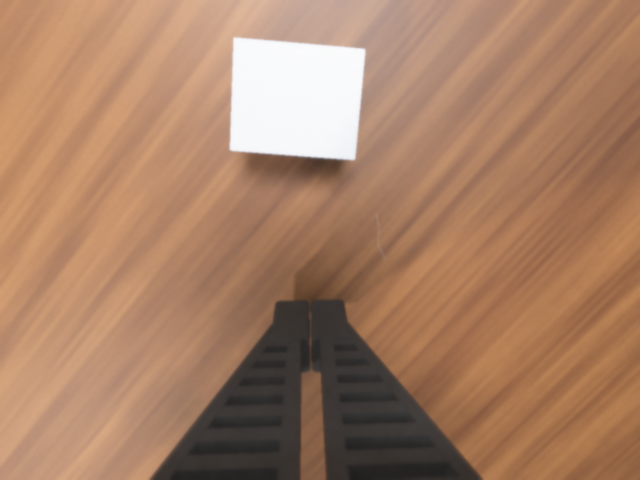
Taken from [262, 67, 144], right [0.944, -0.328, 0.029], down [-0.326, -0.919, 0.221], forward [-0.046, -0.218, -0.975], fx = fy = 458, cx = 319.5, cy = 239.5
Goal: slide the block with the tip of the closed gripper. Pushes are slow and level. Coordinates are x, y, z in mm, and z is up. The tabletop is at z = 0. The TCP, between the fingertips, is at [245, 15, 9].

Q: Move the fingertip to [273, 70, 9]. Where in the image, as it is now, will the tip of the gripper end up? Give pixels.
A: [337, 112]

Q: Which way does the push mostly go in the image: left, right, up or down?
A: up

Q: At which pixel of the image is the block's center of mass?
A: [297, 104]

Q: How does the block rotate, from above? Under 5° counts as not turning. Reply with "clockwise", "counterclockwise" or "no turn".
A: counterclockwise

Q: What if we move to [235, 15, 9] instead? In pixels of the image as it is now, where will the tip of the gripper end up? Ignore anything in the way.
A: [281, 324]

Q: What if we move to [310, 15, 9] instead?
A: [511, 247]

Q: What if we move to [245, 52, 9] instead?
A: [268, 204]

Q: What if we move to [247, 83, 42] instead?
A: [214, 86]
